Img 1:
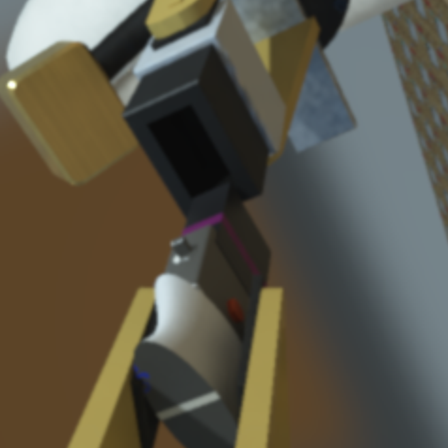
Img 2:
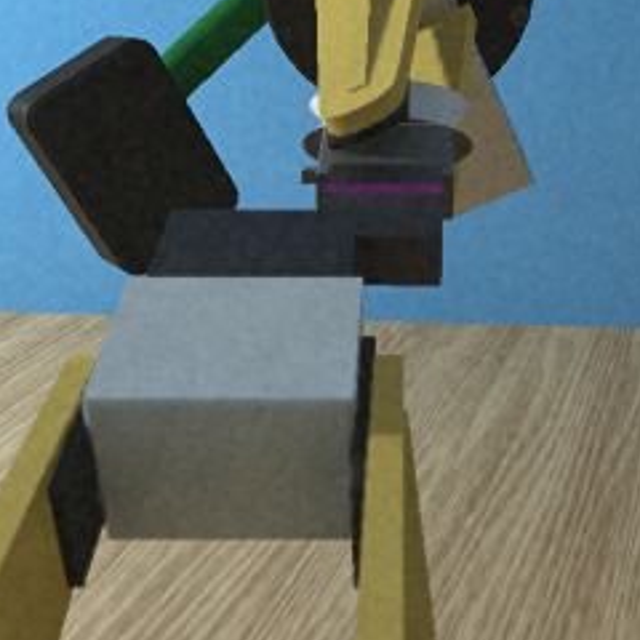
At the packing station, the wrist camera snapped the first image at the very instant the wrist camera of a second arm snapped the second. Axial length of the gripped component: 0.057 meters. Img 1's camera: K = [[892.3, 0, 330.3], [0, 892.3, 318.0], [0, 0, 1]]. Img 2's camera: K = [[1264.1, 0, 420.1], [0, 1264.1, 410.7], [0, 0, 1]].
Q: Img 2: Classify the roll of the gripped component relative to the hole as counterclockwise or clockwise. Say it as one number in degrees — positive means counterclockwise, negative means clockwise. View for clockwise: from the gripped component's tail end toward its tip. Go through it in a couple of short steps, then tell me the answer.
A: Across its tip, its midline runs from (323, 261) to (439, 262)
Matched to the hole, that would run from (323, 261) to (439, 261)
So it's rolled about 1° counterclockwise
So: +1
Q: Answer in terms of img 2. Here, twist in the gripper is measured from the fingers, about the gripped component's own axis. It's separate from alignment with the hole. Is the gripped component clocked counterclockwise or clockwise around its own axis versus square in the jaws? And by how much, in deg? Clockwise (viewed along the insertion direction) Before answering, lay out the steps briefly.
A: Across its tip, its midline runs from (323, 261) to (439, 262)
Square in the fingers, that would run from (329, 282) to (434, 240)
So it's rolled about 25° counterclockwise
So: Counterclockwise, 25°
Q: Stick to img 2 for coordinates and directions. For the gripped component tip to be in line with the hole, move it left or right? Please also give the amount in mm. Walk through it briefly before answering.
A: Tip at (381, 261), hole at (268, 260)
Gap along the axis ≈ 0.2 mm
Pushed straight in, it lands at (381, 262)
Its miss has a component of 111.7 px right
Scale that way ≈ 7.26 px/mm
Offset = 111.7 / 7.26 = 15.4 mm
So: Left, 15.4 mm
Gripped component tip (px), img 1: (233, 223)
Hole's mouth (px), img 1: (193, 156)
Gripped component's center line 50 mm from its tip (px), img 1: (199, 383)
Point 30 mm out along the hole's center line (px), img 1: (167, 235)
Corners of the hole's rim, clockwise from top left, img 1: (146, 124), (191, 103), (238, 187), (195, 205)
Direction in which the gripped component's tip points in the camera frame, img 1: [0.01, -0.57, 0.82]
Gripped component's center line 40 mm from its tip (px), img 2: (387, 145)
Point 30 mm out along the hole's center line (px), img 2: (287, 169)
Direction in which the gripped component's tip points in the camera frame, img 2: [0.00, 0.58, -0.82]
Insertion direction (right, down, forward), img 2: [0.00, 0.58, -0.82]
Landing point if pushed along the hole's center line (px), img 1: (233, 223)
